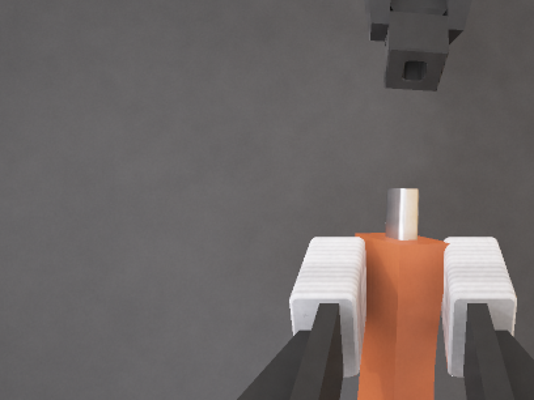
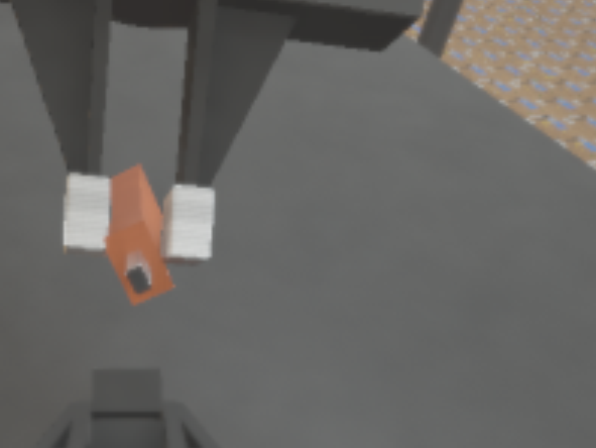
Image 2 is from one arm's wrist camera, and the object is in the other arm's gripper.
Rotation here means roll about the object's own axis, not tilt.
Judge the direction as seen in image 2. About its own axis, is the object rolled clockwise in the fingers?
No

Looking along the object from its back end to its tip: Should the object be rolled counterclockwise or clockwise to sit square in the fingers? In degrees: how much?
31° counterclockwise

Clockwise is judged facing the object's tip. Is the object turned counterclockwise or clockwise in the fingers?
Counterclockwise

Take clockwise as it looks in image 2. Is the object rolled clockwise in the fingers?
No
